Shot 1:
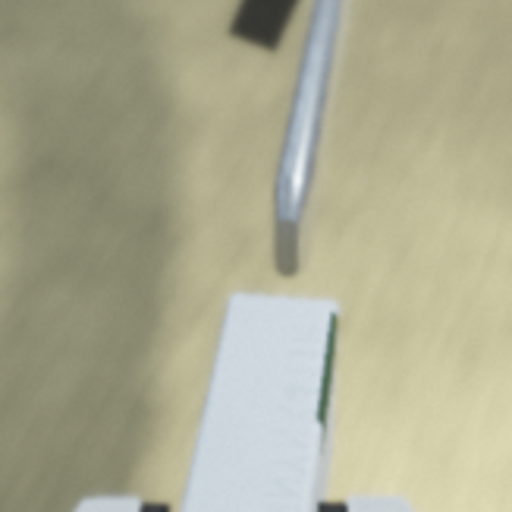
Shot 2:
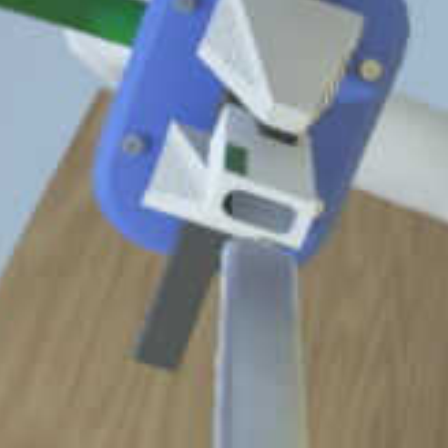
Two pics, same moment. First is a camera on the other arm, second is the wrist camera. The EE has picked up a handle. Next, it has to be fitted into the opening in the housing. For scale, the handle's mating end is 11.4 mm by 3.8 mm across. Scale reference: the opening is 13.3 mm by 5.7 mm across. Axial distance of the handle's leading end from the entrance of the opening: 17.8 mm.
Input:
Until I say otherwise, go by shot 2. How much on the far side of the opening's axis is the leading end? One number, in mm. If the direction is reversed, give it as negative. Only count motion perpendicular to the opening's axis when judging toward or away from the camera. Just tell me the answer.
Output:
-1.7
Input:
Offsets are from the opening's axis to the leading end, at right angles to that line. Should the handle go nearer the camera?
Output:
No
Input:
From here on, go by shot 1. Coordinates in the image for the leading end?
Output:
(286, 249)
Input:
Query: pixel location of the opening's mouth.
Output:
(282, 376)
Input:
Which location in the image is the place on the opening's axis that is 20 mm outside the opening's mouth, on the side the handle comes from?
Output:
(305, 243)
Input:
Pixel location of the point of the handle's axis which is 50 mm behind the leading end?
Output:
(330, 15)
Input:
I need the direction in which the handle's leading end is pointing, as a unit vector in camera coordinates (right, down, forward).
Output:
[-0.12, 0.61, -0.78]
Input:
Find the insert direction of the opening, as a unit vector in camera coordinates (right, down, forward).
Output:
[-0.12, 0.61, -0.78]
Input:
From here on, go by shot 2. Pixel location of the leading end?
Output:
(259, 247)
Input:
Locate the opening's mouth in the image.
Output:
(260, 212)
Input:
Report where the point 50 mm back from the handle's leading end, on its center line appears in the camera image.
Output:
(260, 420)
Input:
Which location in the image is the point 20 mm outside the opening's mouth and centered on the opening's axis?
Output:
(260, 263)
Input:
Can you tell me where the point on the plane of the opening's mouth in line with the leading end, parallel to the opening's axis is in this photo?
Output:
(259, 203)
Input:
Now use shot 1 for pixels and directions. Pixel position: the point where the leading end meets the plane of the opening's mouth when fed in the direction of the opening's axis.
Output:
(264, 368)
